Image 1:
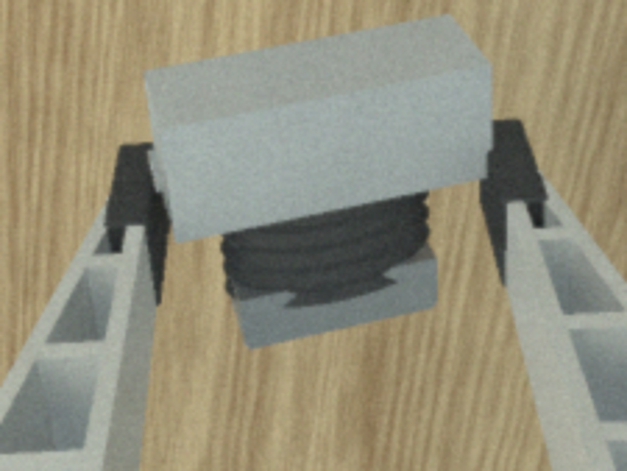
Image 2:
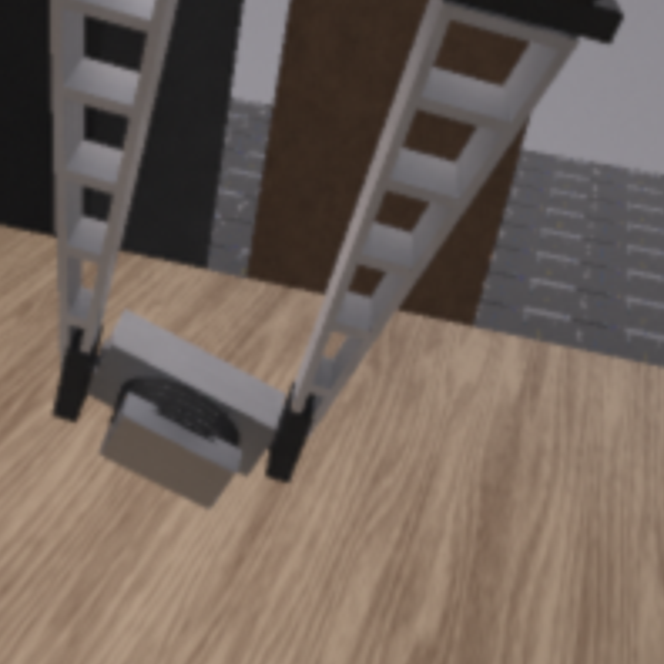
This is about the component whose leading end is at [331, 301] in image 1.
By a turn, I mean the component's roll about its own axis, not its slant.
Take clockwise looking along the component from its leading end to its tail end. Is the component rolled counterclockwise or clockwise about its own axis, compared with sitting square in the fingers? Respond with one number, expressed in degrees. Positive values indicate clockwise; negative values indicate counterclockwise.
13
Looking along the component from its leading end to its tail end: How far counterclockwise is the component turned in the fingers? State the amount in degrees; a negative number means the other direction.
-13
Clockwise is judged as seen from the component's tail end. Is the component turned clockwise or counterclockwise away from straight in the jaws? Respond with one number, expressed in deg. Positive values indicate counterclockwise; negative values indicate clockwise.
13
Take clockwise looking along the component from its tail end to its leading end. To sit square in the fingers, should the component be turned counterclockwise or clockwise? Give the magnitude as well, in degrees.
Clockwise, 13°
